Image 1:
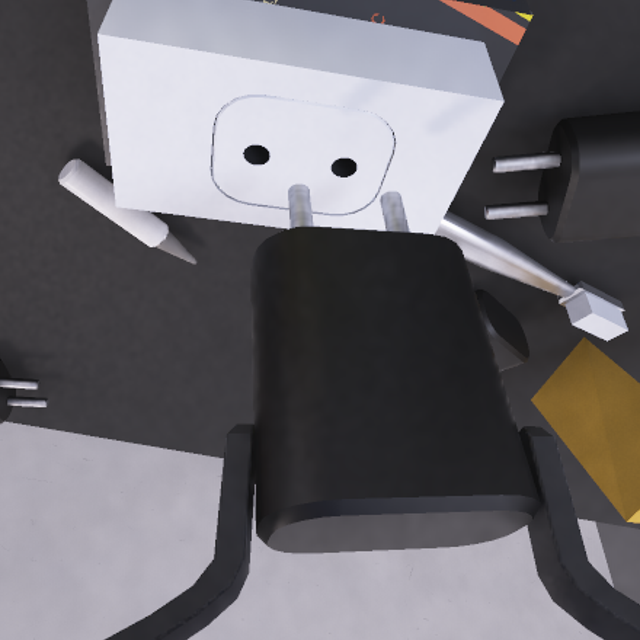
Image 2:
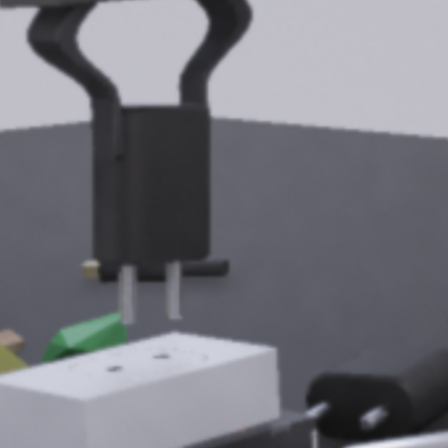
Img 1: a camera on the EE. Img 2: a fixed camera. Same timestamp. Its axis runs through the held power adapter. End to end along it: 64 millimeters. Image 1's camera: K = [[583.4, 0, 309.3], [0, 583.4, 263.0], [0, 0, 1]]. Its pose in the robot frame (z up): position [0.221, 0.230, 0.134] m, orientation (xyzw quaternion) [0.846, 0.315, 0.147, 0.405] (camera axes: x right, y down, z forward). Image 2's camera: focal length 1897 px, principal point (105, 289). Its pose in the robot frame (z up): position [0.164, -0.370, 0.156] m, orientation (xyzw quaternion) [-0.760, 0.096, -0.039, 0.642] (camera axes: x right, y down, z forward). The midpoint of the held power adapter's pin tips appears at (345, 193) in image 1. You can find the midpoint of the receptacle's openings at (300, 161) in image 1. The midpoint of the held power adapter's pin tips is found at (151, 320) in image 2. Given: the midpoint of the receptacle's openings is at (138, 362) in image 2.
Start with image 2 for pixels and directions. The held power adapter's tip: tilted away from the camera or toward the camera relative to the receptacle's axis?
Toward
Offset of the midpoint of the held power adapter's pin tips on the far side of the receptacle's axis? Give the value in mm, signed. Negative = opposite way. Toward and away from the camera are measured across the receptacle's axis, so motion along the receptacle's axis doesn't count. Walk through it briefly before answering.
Image 2: tip at (151, 320), receptacle at (138, 362)
Image 1: tip at (345, 193), receptacle at (300, 161)
Let g be the gap along the axis, d the offset away from image 2's camera, and s the offset to the right in image 2
s ≈ 4.6 mm
In image 2 it looks 12.3 mm out along the axis: 0.98 g + 0.21 d = 12.3
In image 1 it looks 9.0 mm across the axis (right is positive): 0.78 d + 0.63 s = 9.0
Solving: g = 10.9 mm, d = 7.8 mm
Answer: 7.8
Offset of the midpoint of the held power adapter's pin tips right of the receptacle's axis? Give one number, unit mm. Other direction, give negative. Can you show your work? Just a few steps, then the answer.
Tip at (151, 320), receptacle at (138, 362)
Gap along the axis ≈ 10.8 mm
Pushed straight in, it lands at (153, 356)
Its miss has a component of 15.6 px right
Scale that way ≈ 3.37 px/mm
Offset = 15.6 / 3.37 = 4.6 mm
Answer: 4.6
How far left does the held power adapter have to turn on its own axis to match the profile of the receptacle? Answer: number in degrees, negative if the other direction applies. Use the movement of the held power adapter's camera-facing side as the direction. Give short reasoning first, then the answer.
Across its tip, its midline runs from (122, 324) to (179, 317)
Matched to the receptacle, that would run from (122, 324) to (179, 317)
So it's rolled about 0°
Answer: 0
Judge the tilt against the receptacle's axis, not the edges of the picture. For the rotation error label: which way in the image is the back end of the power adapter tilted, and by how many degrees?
Right, 4°
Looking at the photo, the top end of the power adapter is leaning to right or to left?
right
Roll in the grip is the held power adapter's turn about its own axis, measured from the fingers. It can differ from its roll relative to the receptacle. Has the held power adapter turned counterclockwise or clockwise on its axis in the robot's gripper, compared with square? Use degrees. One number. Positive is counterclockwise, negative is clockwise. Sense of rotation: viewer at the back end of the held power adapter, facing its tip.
-10
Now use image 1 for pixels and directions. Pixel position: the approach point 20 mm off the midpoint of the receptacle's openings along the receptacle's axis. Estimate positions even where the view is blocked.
(299, 230)
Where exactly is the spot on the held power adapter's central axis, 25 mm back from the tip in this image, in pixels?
(361, 295)
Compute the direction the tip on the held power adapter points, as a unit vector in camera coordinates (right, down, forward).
[-0.08, -0.78, 0.61]
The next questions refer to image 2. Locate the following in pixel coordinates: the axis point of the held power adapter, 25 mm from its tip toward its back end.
(151, 237)
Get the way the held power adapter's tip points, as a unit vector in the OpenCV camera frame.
[0.00, 0.99, 0.12]
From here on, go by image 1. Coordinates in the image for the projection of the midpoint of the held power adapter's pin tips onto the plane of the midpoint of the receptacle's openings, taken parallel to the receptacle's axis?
(343, 157)
